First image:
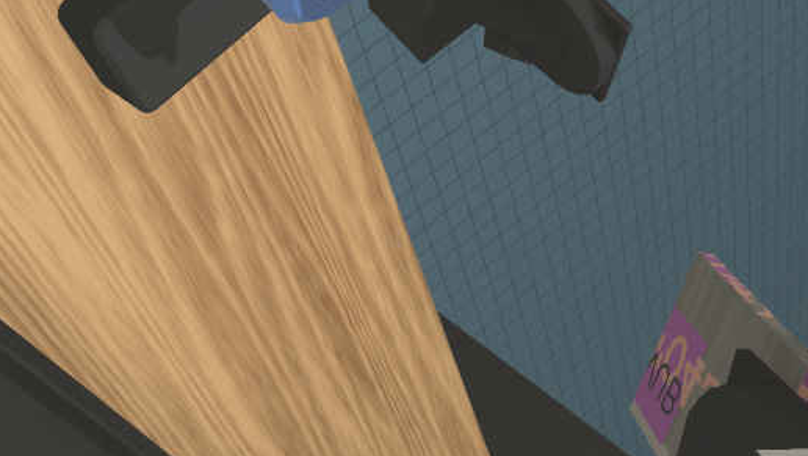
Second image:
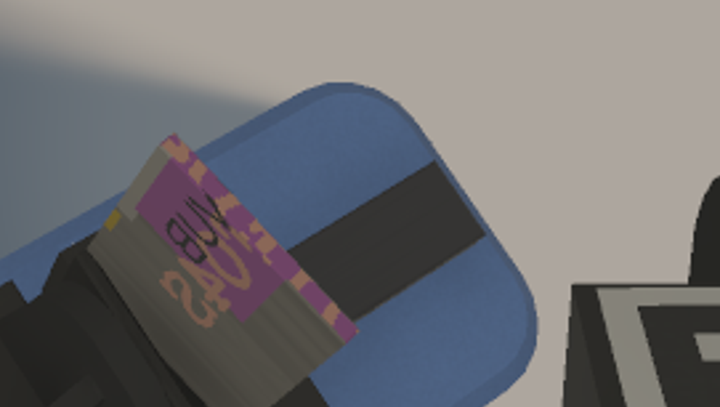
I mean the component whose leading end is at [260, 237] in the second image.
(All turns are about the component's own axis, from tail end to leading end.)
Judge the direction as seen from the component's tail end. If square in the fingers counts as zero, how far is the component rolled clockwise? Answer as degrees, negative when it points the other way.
+10
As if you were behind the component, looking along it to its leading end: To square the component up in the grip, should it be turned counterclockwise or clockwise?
counterclockwise
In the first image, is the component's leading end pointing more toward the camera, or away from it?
away
